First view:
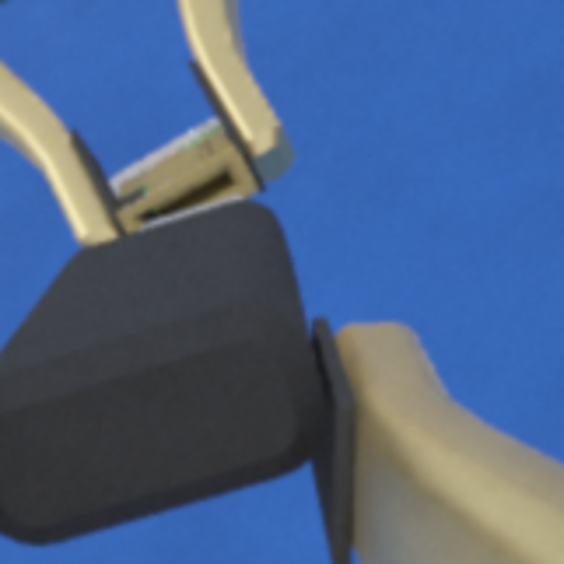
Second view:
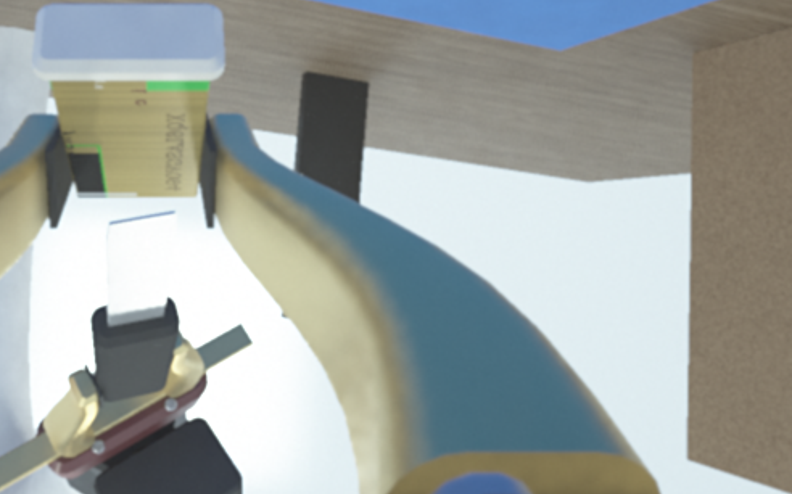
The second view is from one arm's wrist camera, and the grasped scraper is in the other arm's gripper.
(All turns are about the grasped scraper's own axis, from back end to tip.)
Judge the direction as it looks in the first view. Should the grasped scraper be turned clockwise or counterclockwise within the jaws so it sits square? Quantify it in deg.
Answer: clockwise, 17 degrees
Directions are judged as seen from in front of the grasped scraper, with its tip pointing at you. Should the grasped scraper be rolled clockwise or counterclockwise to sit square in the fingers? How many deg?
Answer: counterclockwise, 17 degrees
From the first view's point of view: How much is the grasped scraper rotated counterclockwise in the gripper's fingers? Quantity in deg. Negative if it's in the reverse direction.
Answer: 17
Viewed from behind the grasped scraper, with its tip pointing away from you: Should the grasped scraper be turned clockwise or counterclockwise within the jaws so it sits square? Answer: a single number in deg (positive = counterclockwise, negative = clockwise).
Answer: -17
